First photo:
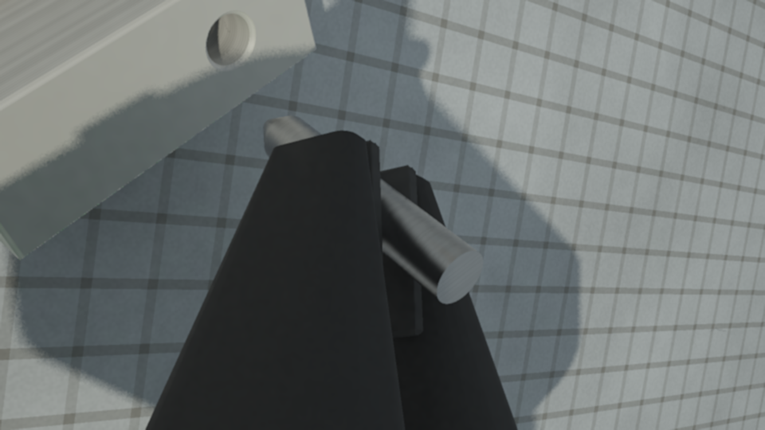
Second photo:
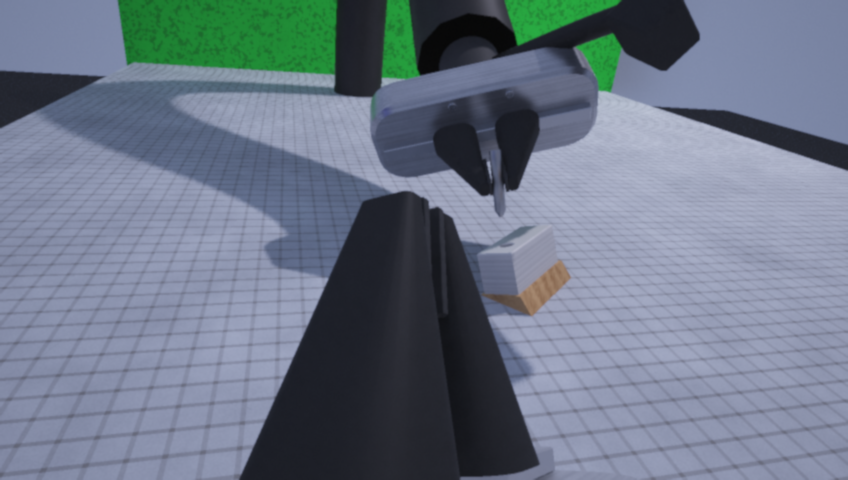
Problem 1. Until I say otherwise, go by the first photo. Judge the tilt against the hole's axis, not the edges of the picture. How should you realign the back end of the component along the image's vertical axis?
Tilt it up
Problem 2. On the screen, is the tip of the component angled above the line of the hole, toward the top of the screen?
Yes
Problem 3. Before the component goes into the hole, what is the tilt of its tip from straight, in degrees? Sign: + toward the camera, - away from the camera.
-6°
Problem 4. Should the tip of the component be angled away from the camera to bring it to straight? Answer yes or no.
no
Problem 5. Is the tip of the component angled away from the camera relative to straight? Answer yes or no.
yes
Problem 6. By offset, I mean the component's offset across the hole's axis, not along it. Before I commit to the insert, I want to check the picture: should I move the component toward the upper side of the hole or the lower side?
Move it toward the upper side in the picture.
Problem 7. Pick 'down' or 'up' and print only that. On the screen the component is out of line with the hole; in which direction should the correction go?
up
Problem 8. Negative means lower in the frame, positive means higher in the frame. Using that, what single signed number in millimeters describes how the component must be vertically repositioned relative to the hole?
+7.7 mm
